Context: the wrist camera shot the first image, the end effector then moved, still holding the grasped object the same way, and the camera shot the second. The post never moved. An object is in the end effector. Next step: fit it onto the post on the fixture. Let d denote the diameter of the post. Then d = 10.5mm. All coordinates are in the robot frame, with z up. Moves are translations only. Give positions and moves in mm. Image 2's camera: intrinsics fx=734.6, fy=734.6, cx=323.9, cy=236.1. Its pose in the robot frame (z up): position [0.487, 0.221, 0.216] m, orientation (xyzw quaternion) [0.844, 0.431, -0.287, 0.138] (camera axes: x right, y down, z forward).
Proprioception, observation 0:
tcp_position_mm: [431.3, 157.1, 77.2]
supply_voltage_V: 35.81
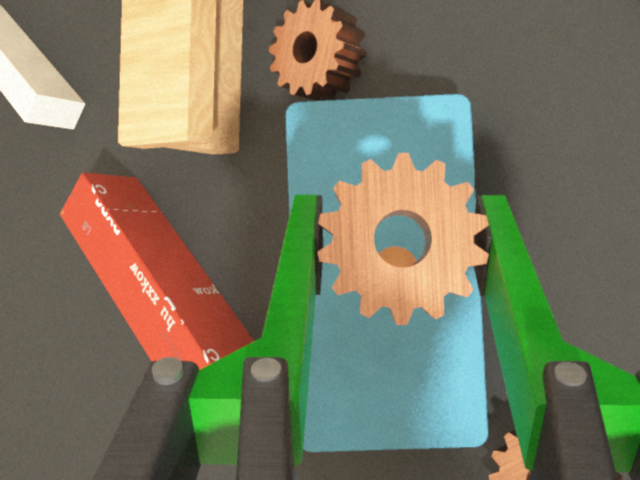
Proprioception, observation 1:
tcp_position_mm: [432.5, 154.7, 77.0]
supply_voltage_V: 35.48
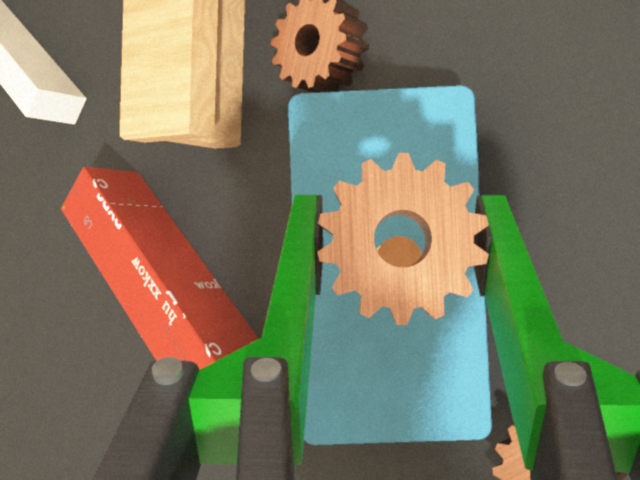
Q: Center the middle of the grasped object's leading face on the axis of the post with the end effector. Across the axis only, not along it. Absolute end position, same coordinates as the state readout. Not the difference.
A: [435.8, 153.0, 76.8]
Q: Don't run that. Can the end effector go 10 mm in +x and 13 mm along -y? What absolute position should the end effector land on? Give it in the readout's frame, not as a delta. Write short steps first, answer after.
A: Now at [432.5, 154.7, 77.0]
Move by [10.0, -13.0, 0.0]
x: 432.5 + 10.0 = 442.5
y: 154.7 - 13.0 = 141.7
z: 77.0 + 0.0 = 77.0
Answer: [442.5, 141.7, 77.0]
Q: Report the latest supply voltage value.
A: 35.48 V
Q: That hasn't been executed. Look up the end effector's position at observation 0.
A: [431.3, 157.1, 77.2]
